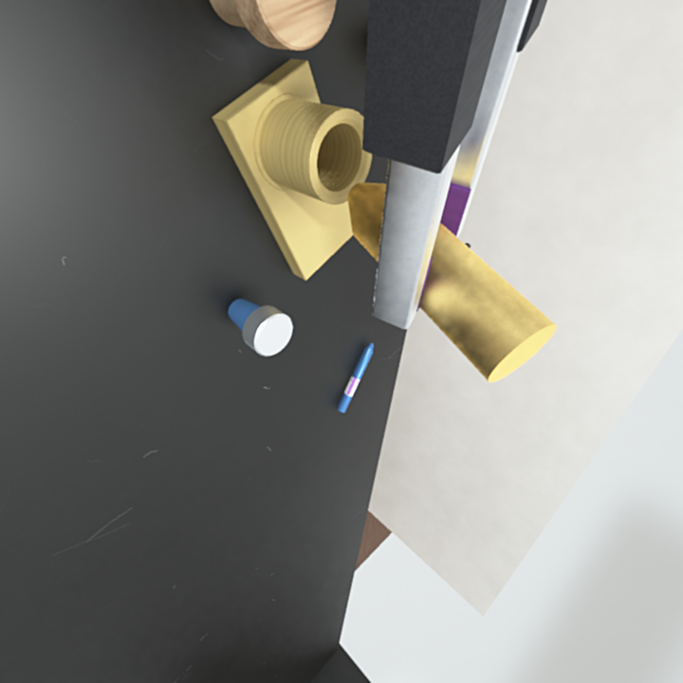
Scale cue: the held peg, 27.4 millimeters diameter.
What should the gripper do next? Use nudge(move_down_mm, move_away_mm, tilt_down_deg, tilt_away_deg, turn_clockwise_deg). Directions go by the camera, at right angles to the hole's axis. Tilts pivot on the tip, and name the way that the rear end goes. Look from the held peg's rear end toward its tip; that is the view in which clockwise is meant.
nudge(-11.7, -0.2, -18, 6, 0)

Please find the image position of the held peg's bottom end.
(357, 193)

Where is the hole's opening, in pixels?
(343, 159)

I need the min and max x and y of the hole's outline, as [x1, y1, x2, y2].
[319, 124, 364, 192]

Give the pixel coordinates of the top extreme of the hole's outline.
(352, 125)

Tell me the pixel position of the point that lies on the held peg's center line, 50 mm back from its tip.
(428, 262)

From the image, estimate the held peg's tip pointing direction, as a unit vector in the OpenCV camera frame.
[-0.52, -0.71, 0.47]

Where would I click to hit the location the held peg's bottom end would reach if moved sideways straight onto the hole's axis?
(365, 166)

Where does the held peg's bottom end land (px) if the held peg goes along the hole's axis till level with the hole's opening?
(336, 186)

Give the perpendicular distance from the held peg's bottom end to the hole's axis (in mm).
11.7 mm
